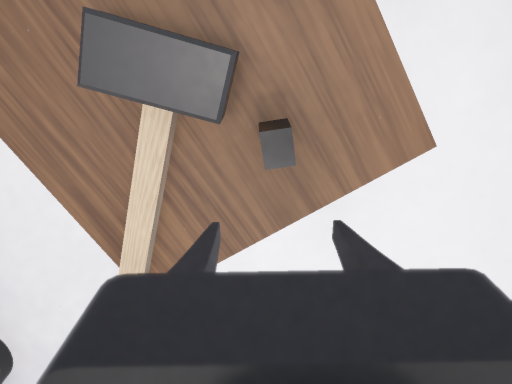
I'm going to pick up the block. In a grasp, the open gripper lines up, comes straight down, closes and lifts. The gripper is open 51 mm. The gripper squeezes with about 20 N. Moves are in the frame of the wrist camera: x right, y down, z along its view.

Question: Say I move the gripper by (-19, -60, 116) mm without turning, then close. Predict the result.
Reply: A finger hits the block on the way in.

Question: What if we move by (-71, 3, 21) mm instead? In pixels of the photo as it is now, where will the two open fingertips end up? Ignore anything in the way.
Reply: (86, 231) and (185, 230)

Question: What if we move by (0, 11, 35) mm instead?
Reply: (226, 242) and (318, 241)

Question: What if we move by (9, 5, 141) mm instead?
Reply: (247, 217) and (305, 216)

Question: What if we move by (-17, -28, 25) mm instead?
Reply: (193, 172) and (290, 170)

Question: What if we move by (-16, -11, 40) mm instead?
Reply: (198, 203) and (288, 201)

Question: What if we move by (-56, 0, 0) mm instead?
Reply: (96, 230) and (208, 228)

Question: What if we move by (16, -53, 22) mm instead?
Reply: (255, 123) and (353, 121)

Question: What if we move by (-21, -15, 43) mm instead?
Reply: (192, 196) and (279, 194)
